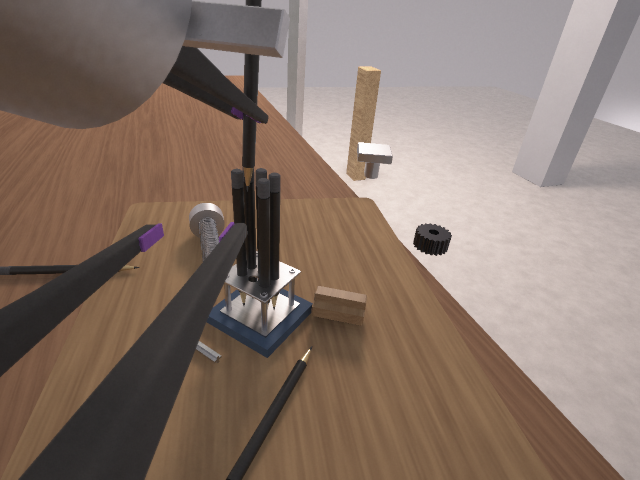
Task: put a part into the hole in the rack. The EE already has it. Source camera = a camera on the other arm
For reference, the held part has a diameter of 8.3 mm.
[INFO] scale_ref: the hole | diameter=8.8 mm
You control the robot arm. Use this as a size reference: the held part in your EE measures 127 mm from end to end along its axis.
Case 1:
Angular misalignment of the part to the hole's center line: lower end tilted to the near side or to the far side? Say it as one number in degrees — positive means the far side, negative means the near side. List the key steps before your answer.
Lower end at (247, 191)
50 mm back along its center line: (249, 119)
If it were straight, that would be at (244, 118)
The difference has a component of 0.9 px to the near side
At about 0.46 px/mm, that's 0.9 / 0.46 = 2.0 mm
Its upper end leans asin(2.0 / 50) = 2° that way, so its lower end points to the far side
Final answer: 2
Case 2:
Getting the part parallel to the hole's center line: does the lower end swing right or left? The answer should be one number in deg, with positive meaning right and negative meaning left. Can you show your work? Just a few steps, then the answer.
Lower end at (247, 191)
50 mm back along its center line: (249, 119)
If it were straight, that would be at (244, 118)
The difference has a component of 5.0 px right
At about 1.65 px/mm, that's 5.0 / 1.65 = 3.0 mm
Its upper end leans asin(3.0 / 50) = 3° that way, so its lower end points left
Final answer: 3
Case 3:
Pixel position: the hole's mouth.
(253, 278)
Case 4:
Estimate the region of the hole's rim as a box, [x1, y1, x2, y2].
[247, 275, 258, 282]
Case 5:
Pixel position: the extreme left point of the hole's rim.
(247, 279)
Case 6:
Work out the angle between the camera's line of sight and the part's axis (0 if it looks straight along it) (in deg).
62°
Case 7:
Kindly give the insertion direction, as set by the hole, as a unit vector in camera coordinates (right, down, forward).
[-0.07, 0.84, 0.54]
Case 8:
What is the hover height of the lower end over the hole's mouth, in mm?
80.3 mm
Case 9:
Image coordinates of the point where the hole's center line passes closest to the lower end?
(250, 188)
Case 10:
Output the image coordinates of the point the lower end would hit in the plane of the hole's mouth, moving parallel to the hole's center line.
(251, 281)
